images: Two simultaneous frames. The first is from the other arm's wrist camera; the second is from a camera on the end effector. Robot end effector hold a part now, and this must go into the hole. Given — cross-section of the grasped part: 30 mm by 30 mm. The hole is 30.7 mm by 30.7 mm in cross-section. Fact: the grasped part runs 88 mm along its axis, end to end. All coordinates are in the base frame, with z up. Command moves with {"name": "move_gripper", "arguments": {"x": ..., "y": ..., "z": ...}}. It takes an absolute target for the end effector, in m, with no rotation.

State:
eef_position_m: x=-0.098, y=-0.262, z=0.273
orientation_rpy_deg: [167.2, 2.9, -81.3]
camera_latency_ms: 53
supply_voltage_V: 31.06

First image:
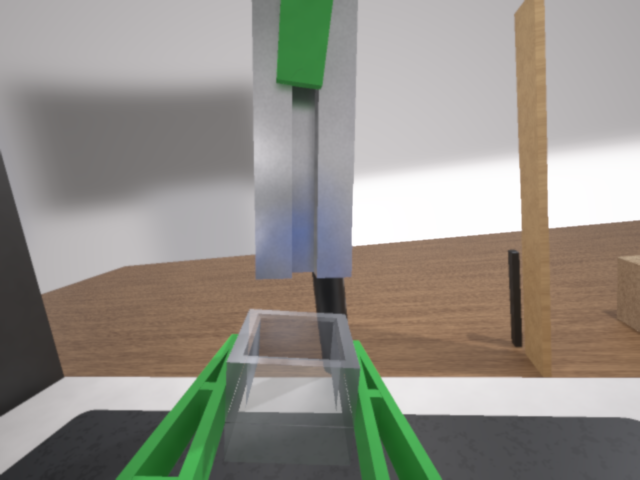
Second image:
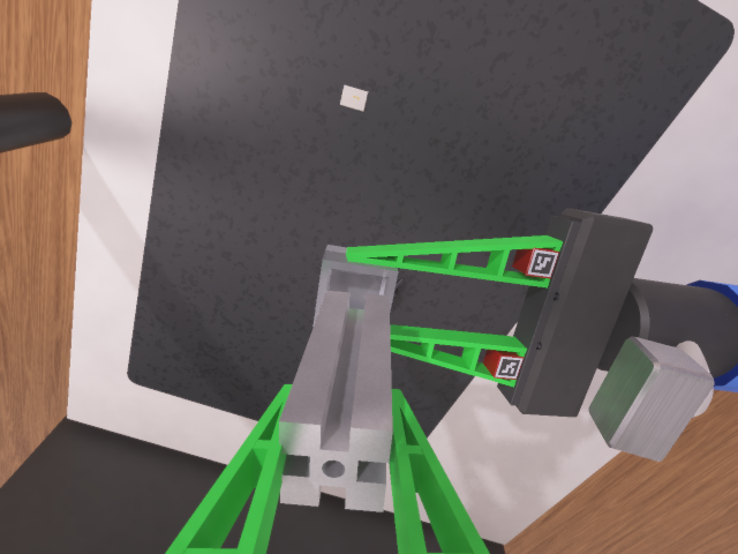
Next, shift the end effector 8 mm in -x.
{"name": "move_gripper", "arguments": {"x": -0.106, "y": -0.262, "z": 0.273}}

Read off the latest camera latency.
53 ms
